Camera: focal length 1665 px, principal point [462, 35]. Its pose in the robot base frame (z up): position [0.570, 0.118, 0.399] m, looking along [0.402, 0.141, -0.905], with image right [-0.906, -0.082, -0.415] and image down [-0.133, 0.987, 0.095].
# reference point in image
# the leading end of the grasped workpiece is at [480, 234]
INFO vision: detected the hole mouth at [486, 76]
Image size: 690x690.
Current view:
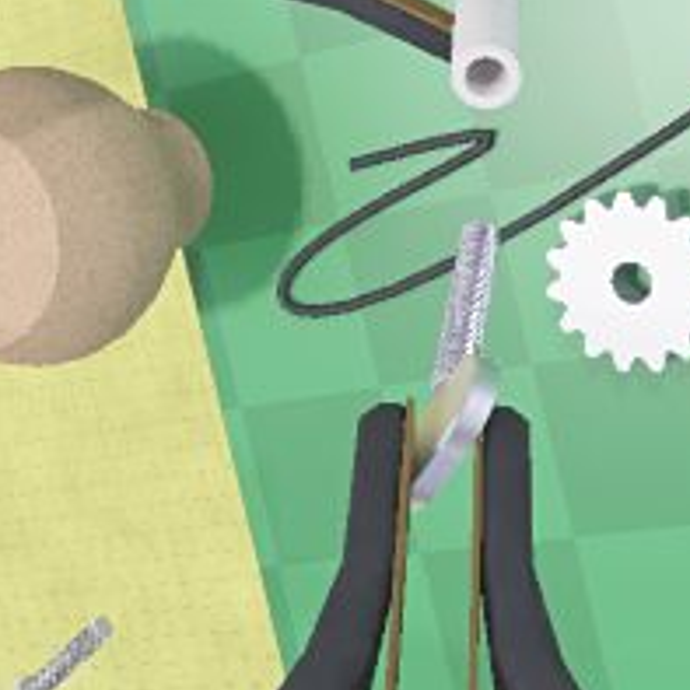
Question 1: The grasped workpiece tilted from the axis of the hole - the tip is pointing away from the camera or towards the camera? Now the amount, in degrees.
0 degrees
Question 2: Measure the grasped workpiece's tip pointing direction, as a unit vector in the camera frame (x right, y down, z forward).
[0.10, -0.41, 0.91]
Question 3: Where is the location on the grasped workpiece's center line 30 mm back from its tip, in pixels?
[449, 409]
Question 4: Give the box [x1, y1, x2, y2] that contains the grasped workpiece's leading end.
[462, 218, 498, 250]
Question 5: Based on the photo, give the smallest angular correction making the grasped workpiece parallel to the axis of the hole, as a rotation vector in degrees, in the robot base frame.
[0, -4, 1]
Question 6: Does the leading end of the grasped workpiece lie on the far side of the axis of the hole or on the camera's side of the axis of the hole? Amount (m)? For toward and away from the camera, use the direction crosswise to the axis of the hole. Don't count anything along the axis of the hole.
Far side, 0.010 m
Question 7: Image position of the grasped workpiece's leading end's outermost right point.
[498, 235]
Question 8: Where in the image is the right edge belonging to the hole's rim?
[508, 77]
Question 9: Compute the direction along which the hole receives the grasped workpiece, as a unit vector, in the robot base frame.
[0.40, -0.27, -0.87]
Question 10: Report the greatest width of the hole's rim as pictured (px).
44 px
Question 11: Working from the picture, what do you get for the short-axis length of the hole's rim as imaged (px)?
40 px
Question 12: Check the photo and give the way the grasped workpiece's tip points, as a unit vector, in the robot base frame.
[0.33, -0.28, -0.90]
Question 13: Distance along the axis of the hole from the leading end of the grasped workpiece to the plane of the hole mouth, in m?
0.017 m
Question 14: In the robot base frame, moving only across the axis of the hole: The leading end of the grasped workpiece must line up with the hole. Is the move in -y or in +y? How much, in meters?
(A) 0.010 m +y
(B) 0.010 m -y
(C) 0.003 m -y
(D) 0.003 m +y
B
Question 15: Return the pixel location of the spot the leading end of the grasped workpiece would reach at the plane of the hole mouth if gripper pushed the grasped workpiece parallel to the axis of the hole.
[482, 158]
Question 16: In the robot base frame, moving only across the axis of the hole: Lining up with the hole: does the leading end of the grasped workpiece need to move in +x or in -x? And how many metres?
-x, 0.001 m
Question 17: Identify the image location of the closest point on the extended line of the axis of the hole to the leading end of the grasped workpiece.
[484, 146]
